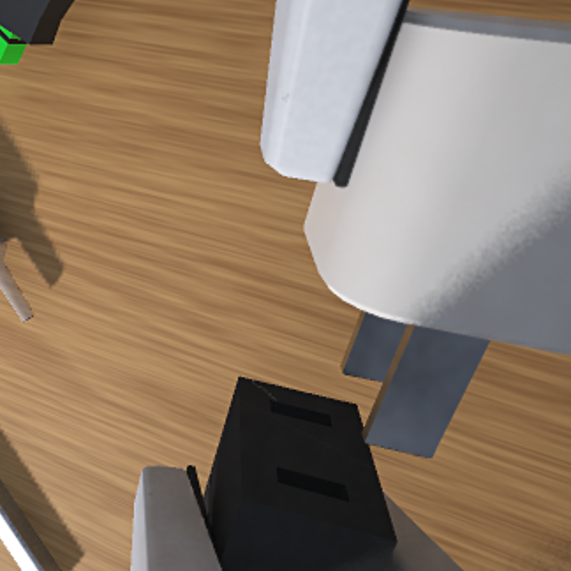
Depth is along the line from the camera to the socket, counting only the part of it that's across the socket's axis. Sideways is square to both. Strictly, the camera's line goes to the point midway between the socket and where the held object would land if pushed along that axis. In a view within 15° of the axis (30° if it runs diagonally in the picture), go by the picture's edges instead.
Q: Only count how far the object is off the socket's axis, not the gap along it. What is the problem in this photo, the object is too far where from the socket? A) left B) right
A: B
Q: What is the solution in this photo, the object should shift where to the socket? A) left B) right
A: A
